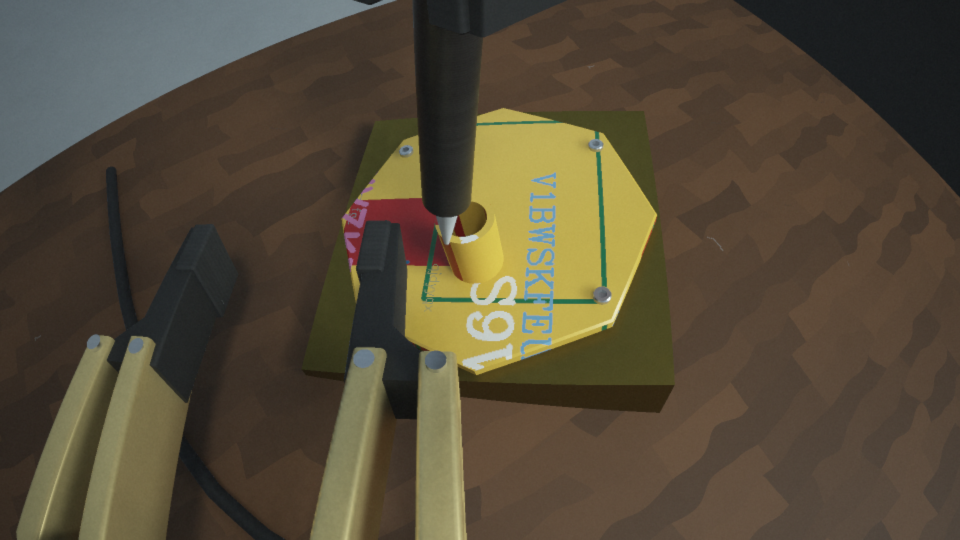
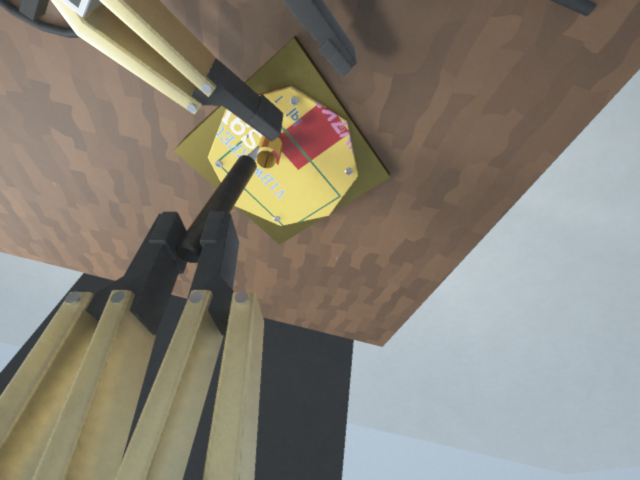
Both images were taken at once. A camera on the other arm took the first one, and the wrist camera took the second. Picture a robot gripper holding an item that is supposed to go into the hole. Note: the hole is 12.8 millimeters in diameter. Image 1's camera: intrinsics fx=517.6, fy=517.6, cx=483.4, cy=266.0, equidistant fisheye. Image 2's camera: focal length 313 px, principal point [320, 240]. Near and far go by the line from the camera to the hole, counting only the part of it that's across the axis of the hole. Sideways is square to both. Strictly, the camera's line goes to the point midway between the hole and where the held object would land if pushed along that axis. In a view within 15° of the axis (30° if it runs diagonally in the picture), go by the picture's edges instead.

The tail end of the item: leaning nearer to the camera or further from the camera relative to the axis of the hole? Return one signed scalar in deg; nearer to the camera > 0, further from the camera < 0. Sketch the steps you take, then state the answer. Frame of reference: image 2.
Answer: If it were straight, the item would be seen about 26° from end-on
It's seen about 36° from end-on
Its tail end leans 36 - 26 = 10° further from the camera, so its tip points nearer to the camera
Answer: -10
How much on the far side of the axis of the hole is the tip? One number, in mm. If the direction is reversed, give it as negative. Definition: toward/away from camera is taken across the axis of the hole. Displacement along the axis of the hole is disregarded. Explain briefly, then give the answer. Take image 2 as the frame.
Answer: Image 2: tip at [258, 146], hole at [266, 159]
Image 1: tip at [446, 242], hole at [464, 218]
Let g be the gap along the axis, d the offset away from image 2's camera, and s the offset to the right in image 2
s ≈ -6.9 mm
In image 2 it looks -6.1 mm out along the axis: 0.46 g + 0.89 d + 0.03 s = -6.1
In image 1 it looks -4.8 mm out along the axis: 0.63 g + 0.14 d + 0.76 s = -4.8
Solving: g = 2.5 mm, d = -7.9 mm
Answer: -7.9
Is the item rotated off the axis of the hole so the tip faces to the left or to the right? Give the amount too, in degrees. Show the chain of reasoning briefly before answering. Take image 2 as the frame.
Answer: Tip at [258, 146]
50 mm back along its center line: [226, 195]
If it were straight, that would be at [243, 188]
The difference has a component of 14.5 px to the left
At about 2.06 px/mm, that's 14.5 / 2.06 = 7.0 mm
Its tail end leans asin(7.0 / 50) = 8° that way, so its tip points to the right
Answer: 8 degrees right
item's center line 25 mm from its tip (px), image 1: [446, 185]
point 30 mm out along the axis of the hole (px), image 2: [259, 183]
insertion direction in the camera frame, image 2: [0.00, -0.65, 0.76]
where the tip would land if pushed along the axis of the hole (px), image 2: [259, 144]
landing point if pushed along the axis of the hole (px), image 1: [448, 247]
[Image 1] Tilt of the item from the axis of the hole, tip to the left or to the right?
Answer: left
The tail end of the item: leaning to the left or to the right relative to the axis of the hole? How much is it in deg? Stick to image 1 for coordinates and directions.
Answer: 10 degrees right
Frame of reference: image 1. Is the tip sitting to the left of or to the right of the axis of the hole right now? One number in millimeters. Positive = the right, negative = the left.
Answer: -6.8
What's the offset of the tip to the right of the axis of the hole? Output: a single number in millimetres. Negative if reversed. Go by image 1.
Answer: -6.8
